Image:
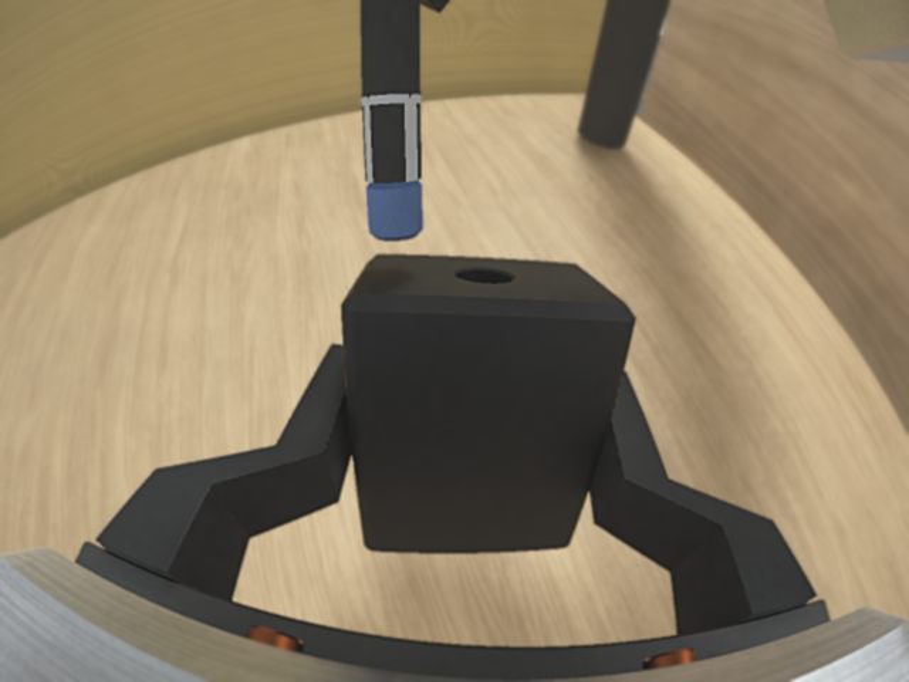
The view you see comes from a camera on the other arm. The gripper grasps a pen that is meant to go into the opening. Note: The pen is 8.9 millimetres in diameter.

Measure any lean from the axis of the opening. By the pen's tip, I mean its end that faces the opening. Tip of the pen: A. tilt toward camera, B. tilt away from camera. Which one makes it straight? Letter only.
A
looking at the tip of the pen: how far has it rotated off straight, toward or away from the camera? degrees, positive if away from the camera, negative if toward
+5.7°
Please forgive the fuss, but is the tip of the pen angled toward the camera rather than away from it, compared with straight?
No
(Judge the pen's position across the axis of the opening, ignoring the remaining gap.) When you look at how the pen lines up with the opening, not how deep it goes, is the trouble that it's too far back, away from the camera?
Yes
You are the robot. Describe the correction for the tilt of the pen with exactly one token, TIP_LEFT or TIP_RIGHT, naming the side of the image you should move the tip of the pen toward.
TIP_LEFT
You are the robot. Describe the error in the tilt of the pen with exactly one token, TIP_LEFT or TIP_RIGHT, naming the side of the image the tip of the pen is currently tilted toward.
TIP_RIGHT
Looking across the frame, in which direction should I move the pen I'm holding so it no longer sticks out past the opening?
To the right.
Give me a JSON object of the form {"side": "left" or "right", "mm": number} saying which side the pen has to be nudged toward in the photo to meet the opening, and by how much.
{"side": "right", "mm": 14.7}
